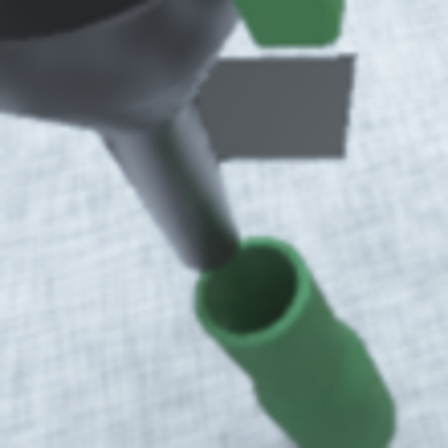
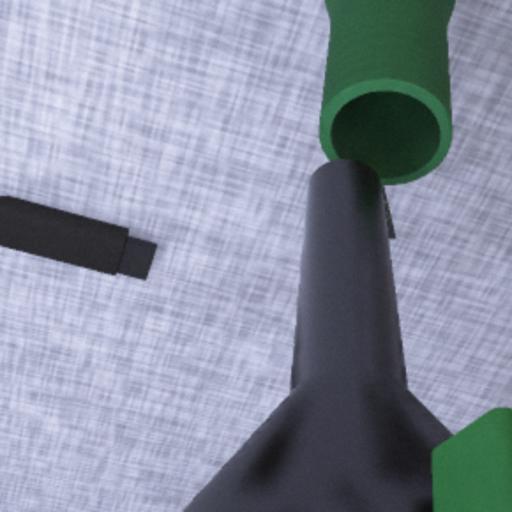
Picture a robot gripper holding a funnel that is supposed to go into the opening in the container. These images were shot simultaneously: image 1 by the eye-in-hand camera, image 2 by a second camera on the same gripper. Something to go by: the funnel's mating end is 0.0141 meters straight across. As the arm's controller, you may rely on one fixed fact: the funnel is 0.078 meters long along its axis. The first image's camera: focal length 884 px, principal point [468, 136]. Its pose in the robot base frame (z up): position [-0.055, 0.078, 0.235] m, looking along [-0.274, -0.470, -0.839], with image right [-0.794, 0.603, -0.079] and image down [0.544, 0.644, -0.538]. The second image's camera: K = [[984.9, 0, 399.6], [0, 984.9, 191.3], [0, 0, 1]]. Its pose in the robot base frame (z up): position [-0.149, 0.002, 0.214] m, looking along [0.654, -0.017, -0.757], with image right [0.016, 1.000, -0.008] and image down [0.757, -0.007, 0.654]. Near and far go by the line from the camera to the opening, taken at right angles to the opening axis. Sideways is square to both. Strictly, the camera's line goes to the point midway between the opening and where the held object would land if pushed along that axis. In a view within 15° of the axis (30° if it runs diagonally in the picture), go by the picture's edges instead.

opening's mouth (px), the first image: [250, 288]
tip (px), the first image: [207, 241]
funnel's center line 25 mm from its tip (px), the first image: [172, 167]
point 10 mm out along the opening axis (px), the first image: [234, 265]
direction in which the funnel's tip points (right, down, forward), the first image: [-0.04, 0.54, 0.84]
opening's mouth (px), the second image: [385, 136]
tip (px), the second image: [344, 189]
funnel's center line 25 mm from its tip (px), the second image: [347, 299]
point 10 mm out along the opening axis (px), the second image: [384, 176]
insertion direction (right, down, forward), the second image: [0.01, -0.65, 0.76]
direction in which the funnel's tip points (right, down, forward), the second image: [-0.06, -0.57, 0.82]
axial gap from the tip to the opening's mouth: 11.4 mm
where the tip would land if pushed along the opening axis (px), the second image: [348, 143]
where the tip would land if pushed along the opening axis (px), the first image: [227, 269]

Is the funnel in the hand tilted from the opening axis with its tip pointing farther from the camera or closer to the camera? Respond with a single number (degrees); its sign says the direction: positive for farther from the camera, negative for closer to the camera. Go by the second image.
6

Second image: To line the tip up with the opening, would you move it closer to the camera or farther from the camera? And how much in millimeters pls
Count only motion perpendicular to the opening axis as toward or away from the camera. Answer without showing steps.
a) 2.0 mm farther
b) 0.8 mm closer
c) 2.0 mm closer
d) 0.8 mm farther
c

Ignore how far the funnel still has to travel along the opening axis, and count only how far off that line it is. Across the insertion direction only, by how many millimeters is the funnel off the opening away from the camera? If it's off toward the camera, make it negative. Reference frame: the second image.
+2.0 mm

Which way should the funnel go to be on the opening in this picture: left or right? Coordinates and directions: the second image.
right

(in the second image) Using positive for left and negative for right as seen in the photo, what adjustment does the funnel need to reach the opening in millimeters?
-5.9 mm

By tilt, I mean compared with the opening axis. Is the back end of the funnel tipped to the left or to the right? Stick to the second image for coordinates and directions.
right

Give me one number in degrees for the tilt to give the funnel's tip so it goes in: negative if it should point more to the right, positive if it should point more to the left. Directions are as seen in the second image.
-3°

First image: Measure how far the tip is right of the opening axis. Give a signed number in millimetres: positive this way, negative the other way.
-1.2
